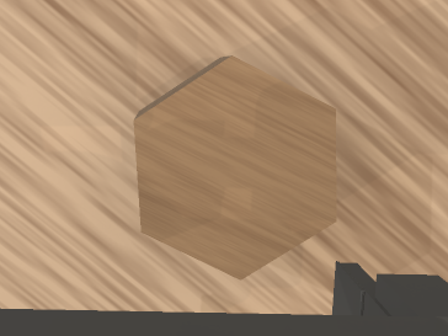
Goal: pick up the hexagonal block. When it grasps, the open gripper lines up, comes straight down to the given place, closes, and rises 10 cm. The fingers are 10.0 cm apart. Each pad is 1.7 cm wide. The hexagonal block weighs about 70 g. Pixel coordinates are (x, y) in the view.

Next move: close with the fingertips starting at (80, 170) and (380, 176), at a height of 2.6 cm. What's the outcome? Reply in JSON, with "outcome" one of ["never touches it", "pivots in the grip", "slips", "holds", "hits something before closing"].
{"outcome": "holds"}
